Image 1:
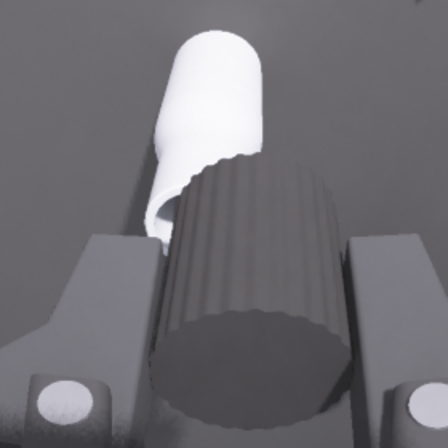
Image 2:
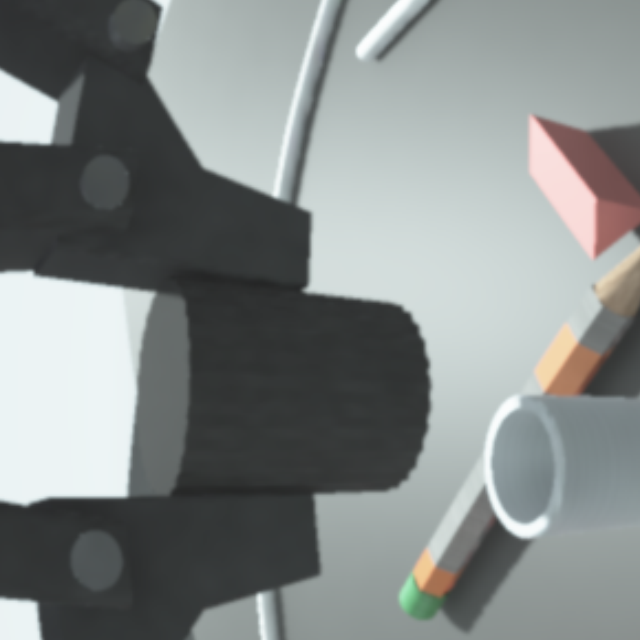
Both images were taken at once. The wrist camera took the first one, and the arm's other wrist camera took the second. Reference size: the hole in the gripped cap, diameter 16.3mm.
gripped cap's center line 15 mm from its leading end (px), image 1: [253, 302]
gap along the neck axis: 11 mm
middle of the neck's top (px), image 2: [520, 466]

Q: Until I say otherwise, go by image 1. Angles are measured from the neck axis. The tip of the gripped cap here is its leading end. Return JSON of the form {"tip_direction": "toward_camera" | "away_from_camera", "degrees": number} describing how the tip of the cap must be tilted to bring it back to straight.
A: {"tip_direction": "away_from_camera", "degrees": 5}
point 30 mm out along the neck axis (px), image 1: [174, 377]
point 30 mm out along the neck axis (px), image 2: [246, 473]

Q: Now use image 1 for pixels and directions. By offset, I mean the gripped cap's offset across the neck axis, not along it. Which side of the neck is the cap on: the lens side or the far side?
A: the lens side

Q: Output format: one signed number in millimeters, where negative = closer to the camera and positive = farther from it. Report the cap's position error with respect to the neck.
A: -10
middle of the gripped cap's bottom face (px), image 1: [255, 217]
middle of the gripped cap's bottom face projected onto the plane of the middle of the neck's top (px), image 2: [469, 399]
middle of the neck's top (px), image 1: [196, 226]
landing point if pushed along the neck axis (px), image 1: [255, 171]
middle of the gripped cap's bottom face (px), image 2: [383, 396]

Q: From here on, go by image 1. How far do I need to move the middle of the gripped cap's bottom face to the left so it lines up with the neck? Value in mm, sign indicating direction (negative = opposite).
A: +8

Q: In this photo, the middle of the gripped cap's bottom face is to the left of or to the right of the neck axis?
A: right
